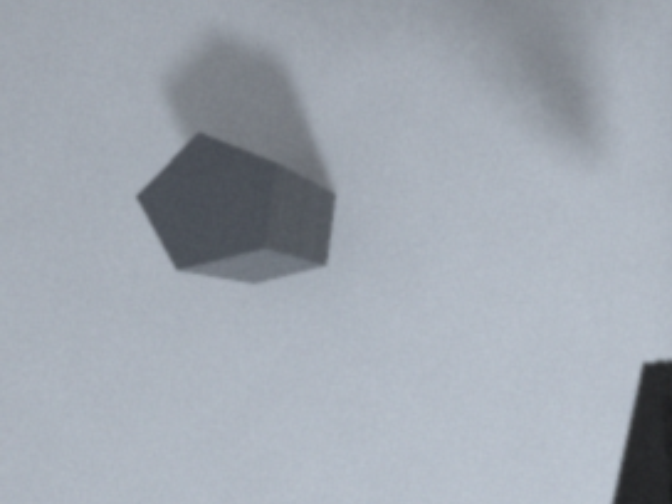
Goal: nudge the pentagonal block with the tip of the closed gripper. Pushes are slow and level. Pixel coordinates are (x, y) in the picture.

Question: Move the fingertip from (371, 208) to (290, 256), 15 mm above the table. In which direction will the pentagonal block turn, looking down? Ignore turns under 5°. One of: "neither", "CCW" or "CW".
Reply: CW
